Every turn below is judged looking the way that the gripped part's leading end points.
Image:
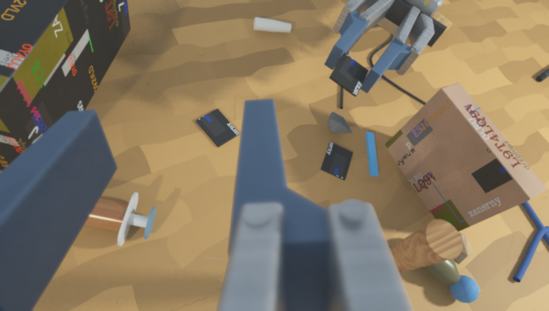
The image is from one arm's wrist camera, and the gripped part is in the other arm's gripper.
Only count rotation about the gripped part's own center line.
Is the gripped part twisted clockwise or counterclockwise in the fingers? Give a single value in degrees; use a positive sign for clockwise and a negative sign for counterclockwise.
-9
